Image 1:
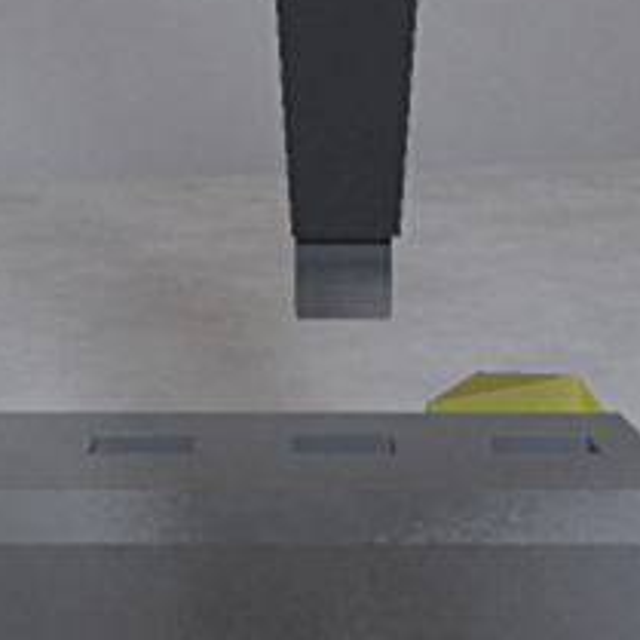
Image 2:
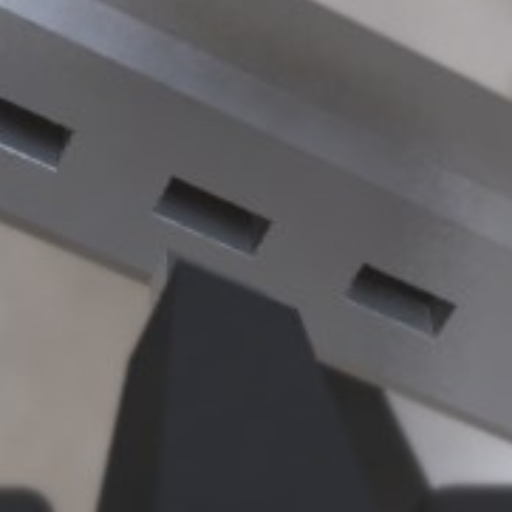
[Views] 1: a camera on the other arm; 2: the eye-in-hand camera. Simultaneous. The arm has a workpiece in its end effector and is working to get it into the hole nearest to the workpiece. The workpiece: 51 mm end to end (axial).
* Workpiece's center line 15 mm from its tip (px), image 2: (215, 391)
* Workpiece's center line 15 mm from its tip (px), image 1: (342, 126)
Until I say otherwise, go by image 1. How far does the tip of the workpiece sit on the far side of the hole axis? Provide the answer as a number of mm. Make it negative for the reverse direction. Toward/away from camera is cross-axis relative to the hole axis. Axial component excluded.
0.0
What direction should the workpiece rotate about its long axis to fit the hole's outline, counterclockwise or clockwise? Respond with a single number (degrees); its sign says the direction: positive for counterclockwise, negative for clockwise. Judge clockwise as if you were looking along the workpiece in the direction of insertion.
-1
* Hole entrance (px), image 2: (212, 217)
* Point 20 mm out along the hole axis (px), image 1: (341, 185)
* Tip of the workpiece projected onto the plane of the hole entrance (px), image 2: (212, 217)
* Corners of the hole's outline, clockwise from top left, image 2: (172, 176), (272, 222), (252, 257), (153, 213)
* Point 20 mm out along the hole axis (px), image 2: (205, 366)
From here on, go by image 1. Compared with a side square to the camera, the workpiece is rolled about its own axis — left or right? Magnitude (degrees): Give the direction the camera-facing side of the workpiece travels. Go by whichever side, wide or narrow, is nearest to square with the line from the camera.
4° right
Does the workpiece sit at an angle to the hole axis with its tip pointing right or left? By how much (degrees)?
0°
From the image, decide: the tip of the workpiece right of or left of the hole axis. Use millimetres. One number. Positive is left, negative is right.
0.0
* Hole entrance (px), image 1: (343, 443)
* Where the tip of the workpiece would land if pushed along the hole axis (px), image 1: (343, 443)
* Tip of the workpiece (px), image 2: (209, 286)
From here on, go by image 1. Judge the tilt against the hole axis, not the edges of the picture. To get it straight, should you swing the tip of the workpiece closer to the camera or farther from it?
closer
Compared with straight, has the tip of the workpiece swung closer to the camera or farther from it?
farther
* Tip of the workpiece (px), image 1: (342, 312)
